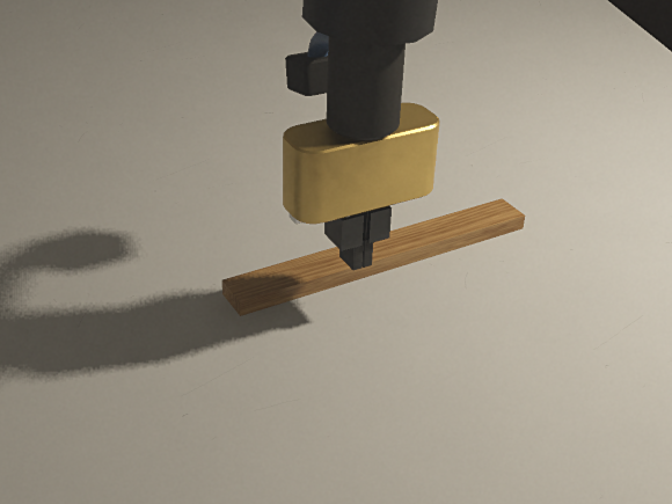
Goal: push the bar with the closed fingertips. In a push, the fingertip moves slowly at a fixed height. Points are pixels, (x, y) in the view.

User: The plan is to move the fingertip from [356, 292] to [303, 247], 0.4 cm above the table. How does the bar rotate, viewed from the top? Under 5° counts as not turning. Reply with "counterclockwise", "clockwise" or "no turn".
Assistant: clockwise
